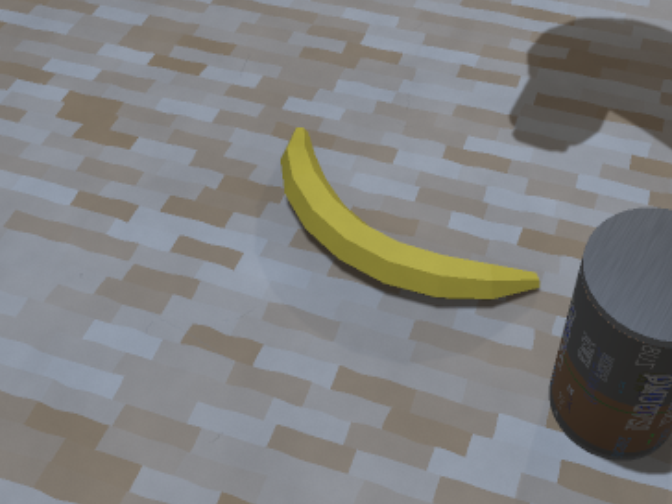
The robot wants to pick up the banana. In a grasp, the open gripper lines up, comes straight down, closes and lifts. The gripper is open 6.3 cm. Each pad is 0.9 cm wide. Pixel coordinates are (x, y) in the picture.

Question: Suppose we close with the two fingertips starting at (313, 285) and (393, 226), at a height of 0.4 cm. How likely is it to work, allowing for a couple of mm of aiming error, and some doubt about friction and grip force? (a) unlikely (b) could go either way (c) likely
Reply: c
